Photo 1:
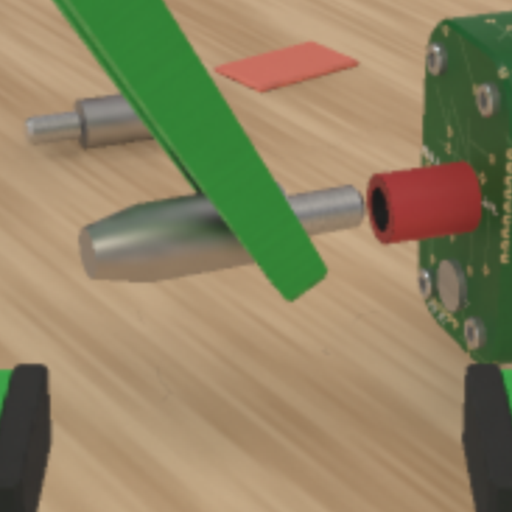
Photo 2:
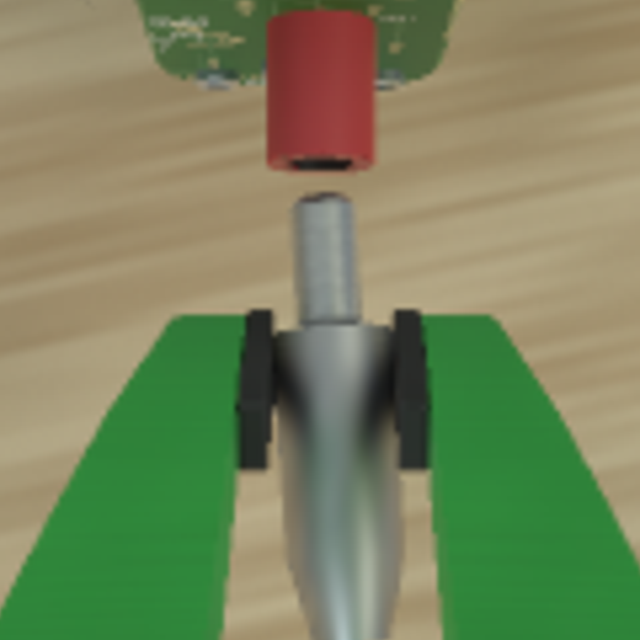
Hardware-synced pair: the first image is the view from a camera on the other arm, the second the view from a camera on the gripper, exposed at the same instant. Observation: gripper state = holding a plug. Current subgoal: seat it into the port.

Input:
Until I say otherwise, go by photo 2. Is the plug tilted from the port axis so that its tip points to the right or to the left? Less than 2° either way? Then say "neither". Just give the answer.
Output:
Left
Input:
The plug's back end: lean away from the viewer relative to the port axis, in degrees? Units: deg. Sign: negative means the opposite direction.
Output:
0
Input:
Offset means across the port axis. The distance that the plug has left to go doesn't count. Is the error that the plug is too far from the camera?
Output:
No
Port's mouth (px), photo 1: (380, 209)
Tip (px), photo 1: (358, 205)
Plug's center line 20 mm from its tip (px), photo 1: (211, 231)
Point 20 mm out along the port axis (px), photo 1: (230, 231)
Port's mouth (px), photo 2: (320, 164)
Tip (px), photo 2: (321, 197)
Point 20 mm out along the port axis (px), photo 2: (320, 406)
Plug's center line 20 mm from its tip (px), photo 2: (338, 442)
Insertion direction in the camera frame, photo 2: [0.00, -1.00, 0.07]
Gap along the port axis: 3.0 mm
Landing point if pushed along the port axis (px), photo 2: (321, 161)
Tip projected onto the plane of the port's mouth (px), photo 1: (380, 201)
